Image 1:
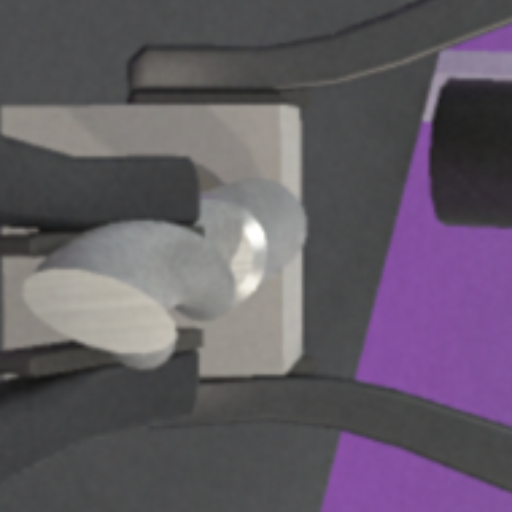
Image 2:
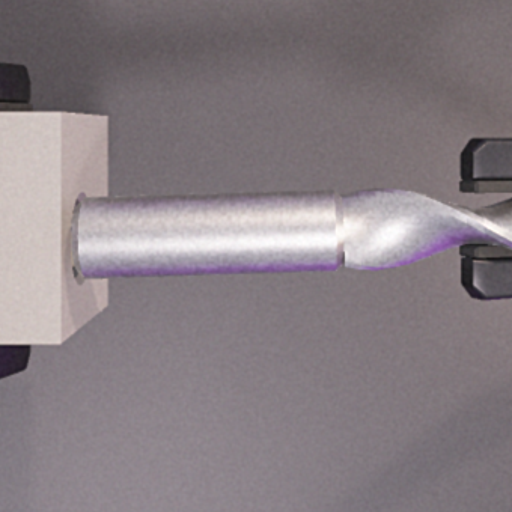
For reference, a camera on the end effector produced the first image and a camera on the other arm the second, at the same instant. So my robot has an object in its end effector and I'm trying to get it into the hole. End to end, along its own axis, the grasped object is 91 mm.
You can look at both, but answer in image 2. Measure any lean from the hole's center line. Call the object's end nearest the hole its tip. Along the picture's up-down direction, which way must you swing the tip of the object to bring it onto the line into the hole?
Upward
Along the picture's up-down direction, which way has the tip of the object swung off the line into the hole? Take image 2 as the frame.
Downward
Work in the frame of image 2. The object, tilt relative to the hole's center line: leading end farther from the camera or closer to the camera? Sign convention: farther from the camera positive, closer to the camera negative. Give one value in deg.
-1
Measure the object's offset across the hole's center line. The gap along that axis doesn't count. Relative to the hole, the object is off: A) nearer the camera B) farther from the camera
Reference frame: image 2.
A
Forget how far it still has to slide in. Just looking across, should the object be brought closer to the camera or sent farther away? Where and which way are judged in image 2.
farther away
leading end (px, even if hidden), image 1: (257, 226)
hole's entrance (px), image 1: (174, 218)
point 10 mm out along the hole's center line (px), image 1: (161, 221)
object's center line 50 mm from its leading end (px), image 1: (189, 263)
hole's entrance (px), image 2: (81, 238)
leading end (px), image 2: (78, 238)
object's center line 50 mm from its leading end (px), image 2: (401, 228)
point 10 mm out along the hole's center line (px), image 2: (142, 238)
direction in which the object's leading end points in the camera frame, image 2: [-1.00, 0.03, -0.02]
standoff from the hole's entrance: 1.9 mm
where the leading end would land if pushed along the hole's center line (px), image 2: (65, 238)
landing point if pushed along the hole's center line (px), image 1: (259, 225)
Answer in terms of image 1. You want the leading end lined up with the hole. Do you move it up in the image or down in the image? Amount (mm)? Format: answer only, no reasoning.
up, 1.0 mm
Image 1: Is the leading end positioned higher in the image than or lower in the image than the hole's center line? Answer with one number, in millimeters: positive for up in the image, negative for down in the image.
-1.0
